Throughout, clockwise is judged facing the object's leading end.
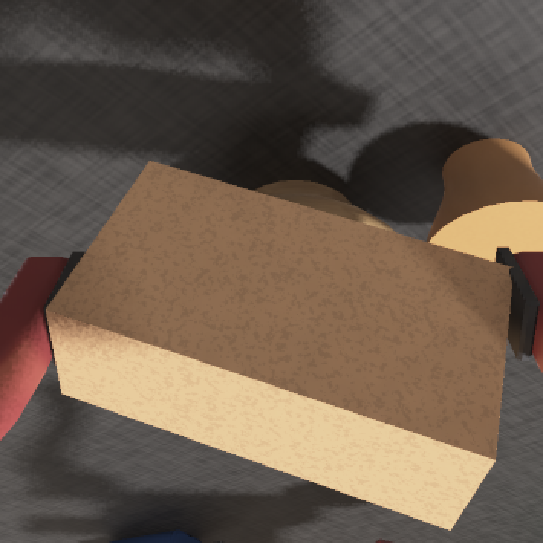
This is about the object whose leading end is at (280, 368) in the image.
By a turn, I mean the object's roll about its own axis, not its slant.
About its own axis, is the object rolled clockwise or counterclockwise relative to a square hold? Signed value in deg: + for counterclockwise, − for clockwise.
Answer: +17
